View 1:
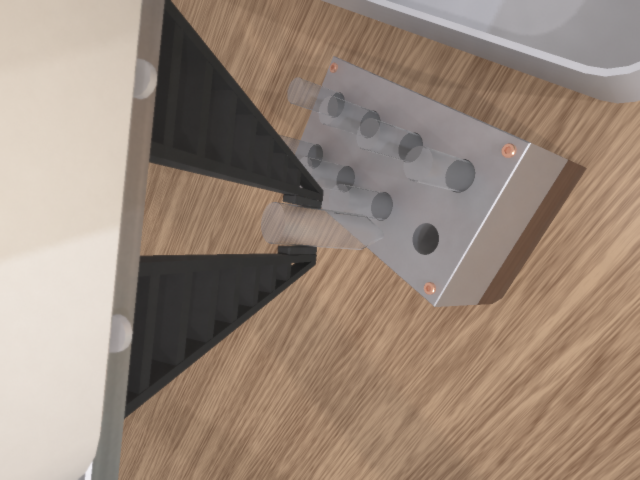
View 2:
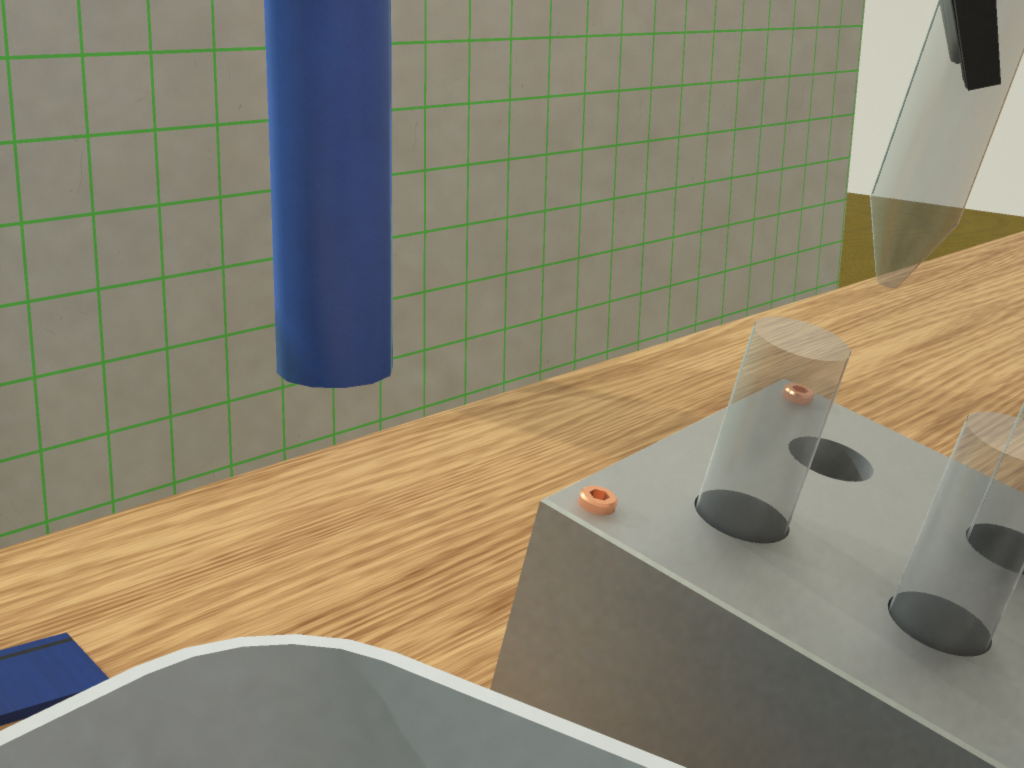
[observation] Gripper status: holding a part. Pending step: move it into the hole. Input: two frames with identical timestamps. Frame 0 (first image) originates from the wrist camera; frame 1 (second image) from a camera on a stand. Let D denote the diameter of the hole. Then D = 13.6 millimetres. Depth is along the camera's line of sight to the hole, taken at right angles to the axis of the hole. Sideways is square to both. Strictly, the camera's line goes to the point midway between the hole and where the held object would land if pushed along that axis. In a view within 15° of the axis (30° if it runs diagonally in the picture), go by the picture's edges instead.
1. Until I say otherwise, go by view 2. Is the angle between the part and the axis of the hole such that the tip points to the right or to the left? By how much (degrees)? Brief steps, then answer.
Tip at (887, 283)
20 mm back along its center line: (934, 153)
If it were straight, that would be at (934, 153)
The difference has a component of 0.0 px to the right
At about 7.33 px/mm, that's 0.0 / 7.33 = 0.0 mm
Its rear end leans asin(0.0 / 20) = 0° that way
Answer: 0°
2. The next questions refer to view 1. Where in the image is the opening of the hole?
(425, 238)
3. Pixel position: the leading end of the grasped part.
(380, 234)
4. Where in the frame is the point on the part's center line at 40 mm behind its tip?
(298, 225)
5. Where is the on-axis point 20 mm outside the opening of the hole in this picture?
(394, 235)
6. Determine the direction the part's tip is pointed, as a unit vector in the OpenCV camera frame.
[0.76, 0.06, 0.65]
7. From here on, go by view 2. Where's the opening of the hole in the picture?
(830, 458)
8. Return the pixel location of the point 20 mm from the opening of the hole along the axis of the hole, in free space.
(872, 343)
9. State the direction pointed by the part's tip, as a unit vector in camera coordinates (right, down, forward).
[-0.22, 0.88, 0.42]
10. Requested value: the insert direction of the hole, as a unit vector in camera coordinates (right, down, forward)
[-0.22, 0.88, 0.42]
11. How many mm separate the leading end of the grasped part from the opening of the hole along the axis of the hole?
29.5 mm
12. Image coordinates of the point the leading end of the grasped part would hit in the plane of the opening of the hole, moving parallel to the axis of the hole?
(824, 456)
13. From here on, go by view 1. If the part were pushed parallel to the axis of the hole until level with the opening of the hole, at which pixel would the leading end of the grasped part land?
(427, 239)
